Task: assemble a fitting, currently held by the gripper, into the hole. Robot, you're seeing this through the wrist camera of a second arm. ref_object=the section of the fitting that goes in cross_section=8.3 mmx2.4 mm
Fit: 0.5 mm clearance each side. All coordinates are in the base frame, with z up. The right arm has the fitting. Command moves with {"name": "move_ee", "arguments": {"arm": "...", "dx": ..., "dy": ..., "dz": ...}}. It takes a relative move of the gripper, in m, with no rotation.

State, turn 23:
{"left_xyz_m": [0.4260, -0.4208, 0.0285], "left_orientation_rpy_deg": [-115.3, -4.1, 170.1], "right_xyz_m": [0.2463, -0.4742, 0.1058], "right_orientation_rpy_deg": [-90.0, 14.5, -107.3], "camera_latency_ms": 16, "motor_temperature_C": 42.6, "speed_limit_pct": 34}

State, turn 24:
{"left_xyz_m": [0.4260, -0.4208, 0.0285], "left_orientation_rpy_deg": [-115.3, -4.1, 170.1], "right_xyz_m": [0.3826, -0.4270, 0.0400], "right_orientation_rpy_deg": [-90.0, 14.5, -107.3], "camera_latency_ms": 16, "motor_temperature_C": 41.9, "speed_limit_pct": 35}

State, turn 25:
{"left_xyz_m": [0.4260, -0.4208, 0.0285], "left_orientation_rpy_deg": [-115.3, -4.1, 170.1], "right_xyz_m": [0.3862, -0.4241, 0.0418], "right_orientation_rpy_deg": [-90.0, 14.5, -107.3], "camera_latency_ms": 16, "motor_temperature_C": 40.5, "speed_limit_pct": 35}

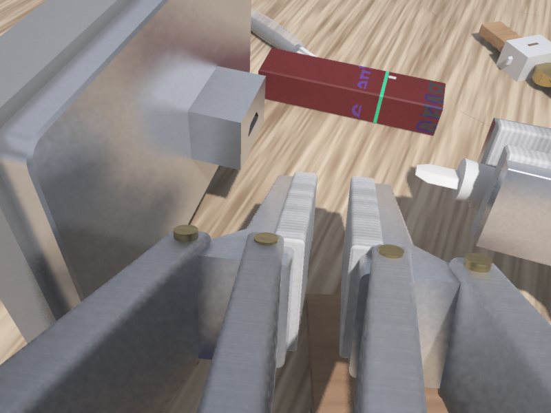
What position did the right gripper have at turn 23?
[0.2463, -0.4742, 0.1058]
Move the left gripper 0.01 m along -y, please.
{"name": "move_ee", "arguments": {"arm": "left", "dx": 0.0000, "dy": -0.0100, "dz": 0.0000}}
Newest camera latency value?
16 ms
